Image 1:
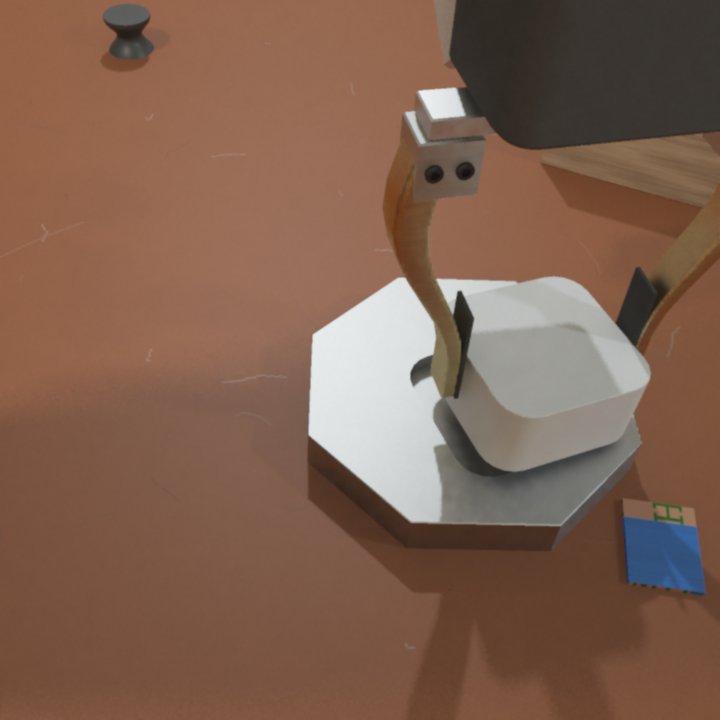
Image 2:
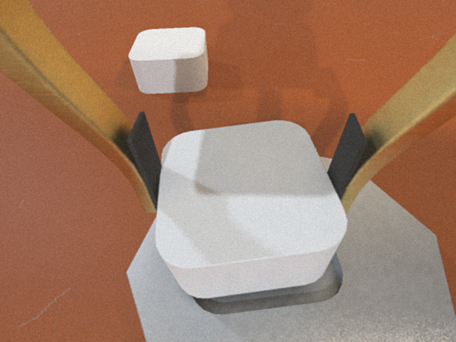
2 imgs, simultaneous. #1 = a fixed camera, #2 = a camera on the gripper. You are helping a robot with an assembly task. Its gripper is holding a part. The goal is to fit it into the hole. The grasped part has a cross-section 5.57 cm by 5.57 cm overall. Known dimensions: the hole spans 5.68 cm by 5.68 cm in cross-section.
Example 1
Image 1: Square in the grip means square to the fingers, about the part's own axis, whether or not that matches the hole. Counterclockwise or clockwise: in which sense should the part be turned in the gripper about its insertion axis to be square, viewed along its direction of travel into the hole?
Clockwise

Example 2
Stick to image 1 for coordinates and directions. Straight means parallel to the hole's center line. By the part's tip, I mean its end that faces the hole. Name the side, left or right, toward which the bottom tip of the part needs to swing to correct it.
right

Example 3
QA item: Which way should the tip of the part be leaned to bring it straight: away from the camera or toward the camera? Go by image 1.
The tip should be leaned 2° away from the camera.

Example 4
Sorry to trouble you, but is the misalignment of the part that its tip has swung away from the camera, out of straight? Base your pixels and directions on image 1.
No
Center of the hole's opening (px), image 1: (505, 399)
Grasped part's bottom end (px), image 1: (525, 396)
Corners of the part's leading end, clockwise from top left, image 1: (419, 358), (552, 326), (637, 435), (494, 479)
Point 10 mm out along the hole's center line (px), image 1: (510, 380)
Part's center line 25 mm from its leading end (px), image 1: (543, 346)
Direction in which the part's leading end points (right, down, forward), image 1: [-0.09, 0.69, 0.72]
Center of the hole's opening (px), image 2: (257, 233)
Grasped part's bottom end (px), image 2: (244, 220)
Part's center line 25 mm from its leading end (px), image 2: (242, 182)
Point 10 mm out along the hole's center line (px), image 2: (259, 220)
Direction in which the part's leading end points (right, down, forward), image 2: [0.08, 0.65, 0.75]
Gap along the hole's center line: 4.0 mm
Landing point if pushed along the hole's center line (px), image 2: (244, 225)
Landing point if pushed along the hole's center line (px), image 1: (523, 403)

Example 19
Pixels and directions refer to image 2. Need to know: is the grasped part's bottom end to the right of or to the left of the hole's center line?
Left

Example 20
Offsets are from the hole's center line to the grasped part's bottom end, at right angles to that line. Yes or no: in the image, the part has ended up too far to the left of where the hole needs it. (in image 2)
Yes
